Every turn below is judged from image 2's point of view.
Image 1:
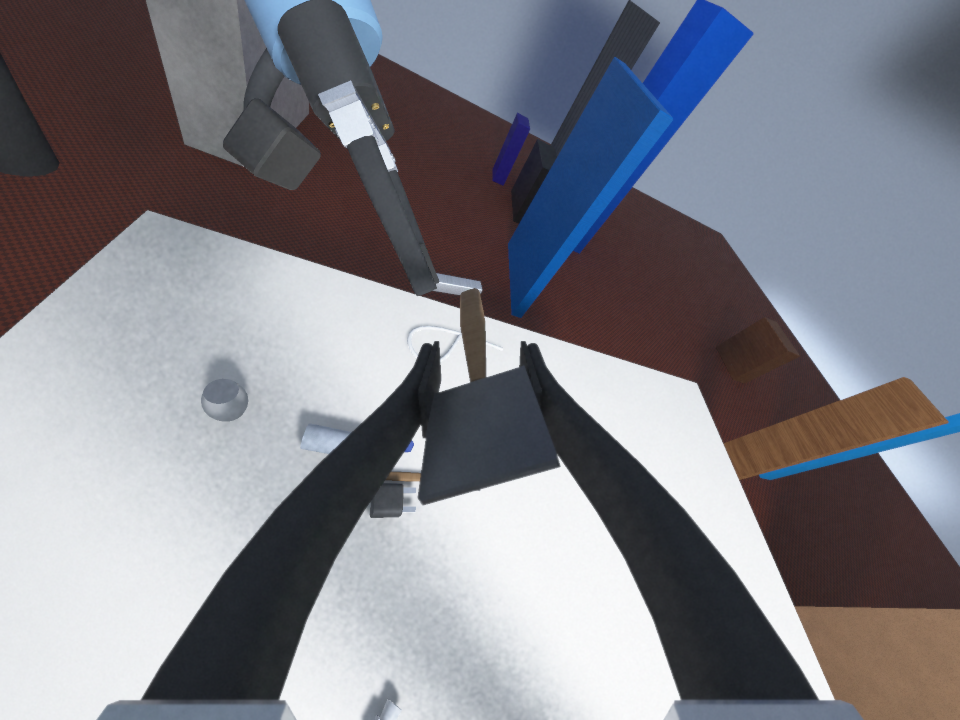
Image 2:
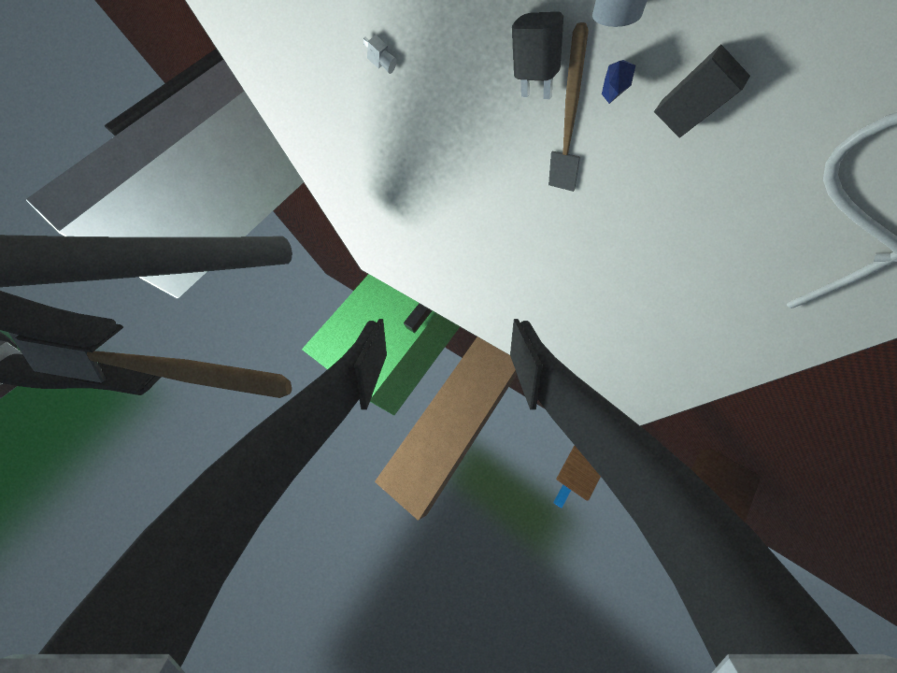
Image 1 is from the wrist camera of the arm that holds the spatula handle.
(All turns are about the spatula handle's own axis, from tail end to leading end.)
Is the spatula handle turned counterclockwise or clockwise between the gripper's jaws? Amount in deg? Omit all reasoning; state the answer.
18° clockwise

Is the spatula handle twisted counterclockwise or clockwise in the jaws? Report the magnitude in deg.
18° clockwise
